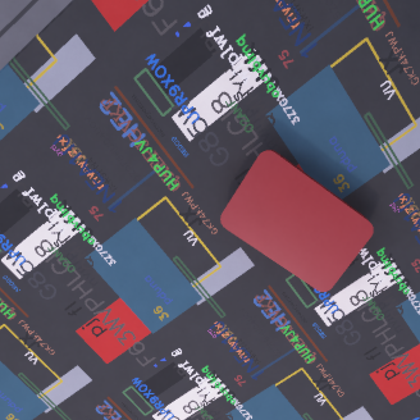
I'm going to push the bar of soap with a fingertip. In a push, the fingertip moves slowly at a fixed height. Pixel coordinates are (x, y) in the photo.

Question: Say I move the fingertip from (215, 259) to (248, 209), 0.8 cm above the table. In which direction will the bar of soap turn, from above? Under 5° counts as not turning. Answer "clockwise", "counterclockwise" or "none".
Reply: clockwise
